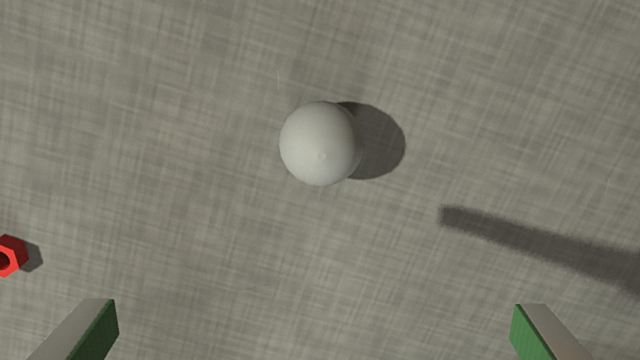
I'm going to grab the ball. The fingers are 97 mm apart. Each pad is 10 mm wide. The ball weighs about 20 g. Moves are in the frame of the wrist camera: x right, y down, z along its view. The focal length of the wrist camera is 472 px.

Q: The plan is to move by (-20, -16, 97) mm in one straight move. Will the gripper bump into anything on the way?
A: No.

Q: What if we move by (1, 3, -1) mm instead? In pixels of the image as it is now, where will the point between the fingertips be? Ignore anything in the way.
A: (319, 332)

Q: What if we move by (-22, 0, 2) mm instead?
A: (228, 315)

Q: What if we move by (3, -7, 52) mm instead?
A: (323, 254)
